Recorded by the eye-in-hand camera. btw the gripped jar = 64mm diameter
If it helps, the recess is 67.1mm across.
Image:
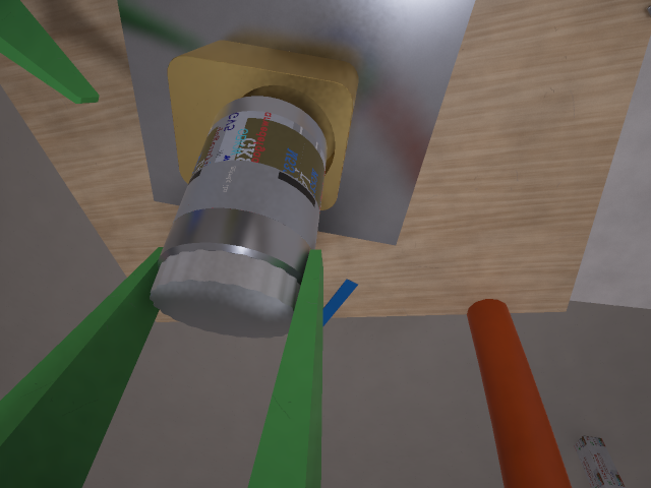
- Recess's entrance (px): (280,143)
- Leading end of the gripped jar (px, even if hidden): (270,144)
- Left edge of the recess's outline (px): (227,141)
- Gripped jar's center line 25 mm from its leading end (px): (262,177)
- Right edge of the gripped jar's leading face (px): (323,146)
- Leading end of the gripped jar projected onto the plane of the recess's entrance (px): (278,133)
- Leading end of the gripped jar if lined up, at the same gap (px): (273,155)
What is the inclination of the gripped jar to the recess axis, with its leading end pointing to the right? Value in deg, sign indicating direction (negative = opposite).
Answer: -1
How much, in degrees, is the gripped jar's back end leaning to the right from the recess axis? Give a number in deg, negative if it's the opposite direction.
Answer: 1
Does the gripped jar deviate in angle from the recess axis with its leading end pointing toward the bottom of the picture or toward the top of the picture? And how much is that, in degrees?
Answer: Up, 21 deg
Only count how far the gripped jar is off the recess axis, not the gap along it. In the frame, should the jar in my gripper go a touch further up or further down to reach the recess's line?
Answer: down
